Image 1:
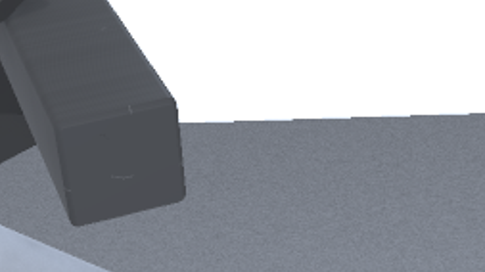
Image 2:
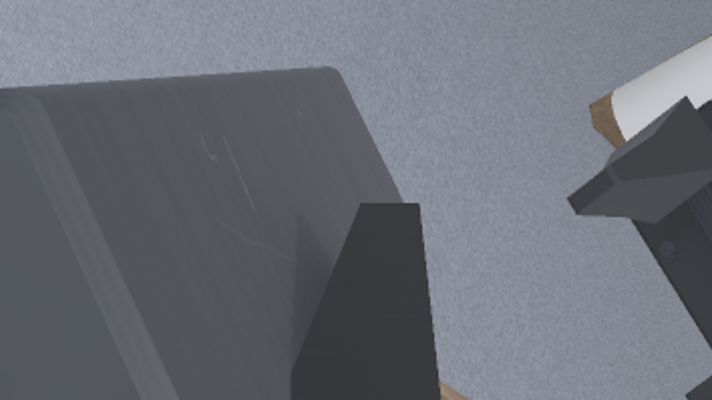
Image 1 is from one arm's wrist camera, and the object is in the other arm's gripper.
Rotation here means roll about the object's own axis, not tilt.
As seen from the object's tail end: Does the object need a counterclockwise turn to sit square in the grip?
no
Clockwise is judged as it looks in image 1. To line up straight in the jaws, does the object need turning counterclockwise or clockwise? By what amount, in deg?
28° counterclockwise
